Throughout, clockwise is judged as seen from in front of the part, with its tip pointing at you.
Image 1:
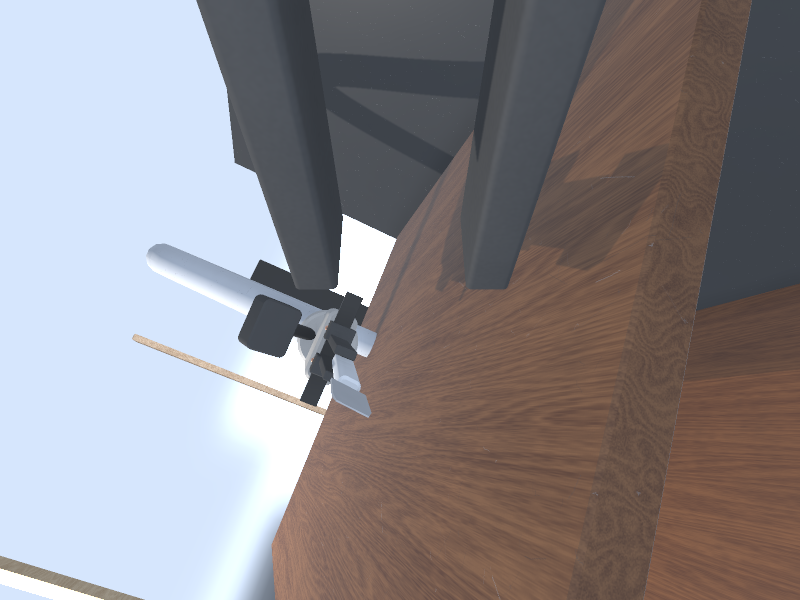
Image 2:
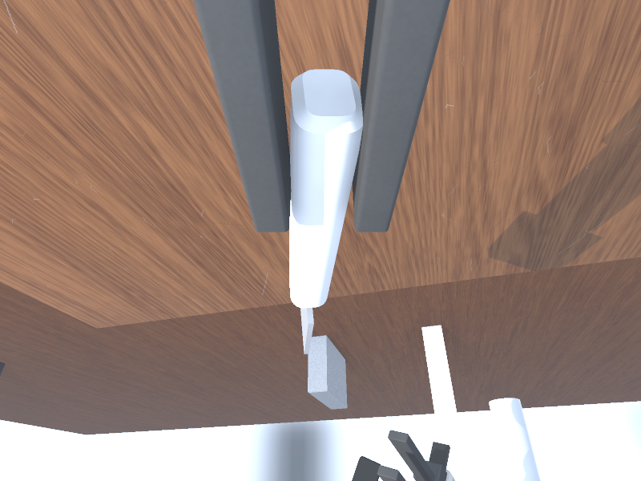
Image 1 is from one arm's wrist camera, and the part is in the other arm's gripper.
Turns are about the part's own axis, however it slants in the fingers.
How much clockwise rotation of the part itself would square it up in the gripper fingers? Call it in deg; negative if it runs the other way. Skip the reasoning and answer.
-6
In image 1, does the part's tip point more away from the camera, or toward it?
Toward
